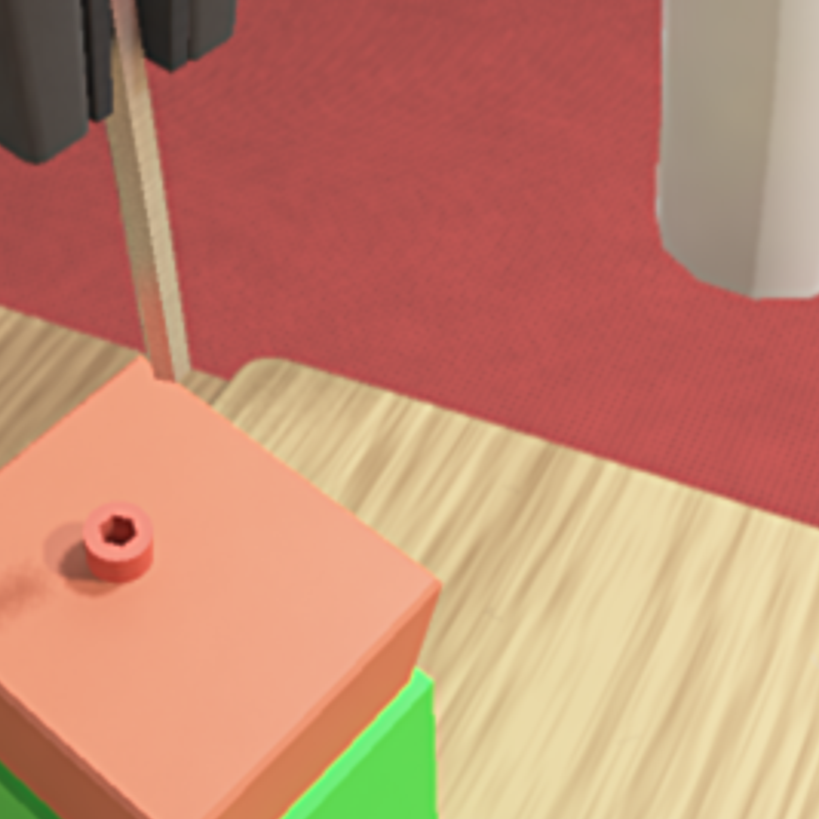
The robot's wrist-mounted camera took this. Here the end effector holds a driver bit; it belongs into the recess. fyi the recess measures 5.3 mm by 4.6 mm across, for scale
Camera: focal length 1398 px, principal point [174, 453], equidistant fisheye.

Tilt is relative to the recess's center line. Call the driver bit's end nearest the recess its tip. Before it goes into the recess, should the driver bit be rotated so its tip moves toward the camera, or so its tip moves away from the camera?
It should be rotated so its tip moves toward the camera.
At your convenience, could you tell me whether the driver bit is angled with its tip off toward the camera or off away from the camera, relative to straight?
Away
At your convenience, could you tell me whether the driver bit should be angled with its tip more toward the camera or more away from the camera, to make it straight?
Toward
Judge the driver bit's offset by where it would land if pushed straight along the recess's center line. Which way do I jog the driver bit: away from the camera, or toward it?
toward
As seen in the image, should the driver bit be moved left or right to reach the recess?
Left
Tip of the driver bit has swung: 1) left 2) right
2
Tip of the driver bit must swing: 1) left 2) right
1
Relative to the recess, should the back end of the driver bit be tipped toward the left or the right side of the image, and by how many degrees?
Toward the right side, 5 degrees
